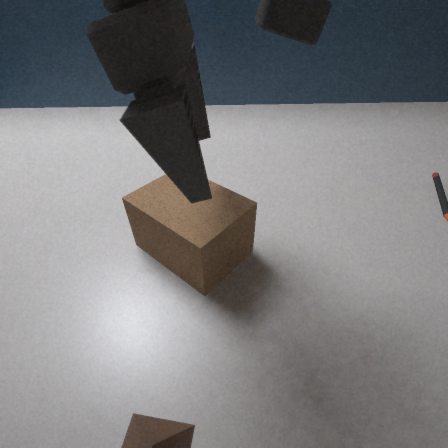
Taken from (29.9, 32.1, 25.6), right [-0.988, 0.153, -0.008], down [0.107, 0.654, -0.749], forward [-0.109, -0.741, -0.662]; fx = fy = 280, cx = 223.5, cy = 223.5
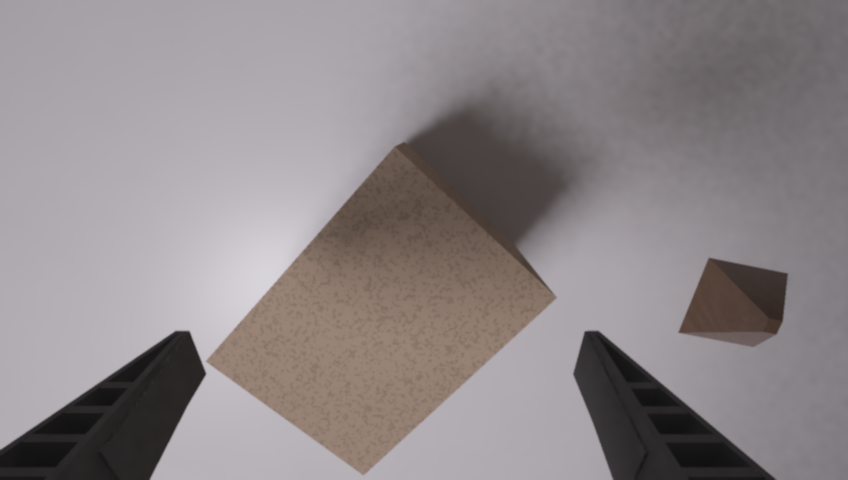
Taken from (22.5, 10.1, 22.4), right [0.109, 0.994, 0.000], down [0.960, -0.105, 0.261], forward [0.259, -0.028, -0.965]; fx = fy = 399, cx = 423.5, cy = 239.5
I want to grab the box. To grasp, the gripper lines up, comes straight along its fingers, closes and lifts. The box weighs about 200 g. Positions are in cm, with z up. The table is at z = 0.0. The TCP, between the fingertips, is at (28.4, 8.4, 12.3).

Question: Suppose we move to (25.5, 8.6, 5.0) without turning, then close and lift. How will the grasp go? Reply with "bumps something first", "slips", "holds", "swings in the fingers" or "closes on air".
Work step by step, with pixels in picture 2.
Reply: Open fingertips: (275, 206) and (519, 206)
Their height above the table: 5.0 cm
Way in: clear.
The fingers overlap it by 2.8 cm from their tips.
They meet a corner or a slope.
That's too steep for friction to hold.
Answer: slips

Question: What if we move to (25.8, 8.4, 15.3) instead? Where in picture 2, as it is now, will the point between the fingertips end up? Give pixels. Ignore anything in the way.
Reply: (357, 316)

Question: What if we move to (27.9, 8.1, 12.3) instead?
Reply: (374, 338)

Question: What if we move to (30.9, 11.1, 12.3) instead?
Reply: (488, 419)

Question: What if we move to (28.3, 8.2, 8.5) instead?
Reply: (391, 297)

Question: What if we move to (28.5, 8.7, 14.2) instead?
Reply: (394, 398)

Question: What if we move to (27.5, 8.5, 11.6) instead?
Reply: (389, 312)

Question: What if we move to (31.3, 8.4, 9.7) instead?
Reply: (404, 384)

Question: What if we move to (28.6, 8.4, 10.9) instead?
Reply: (393, 335)
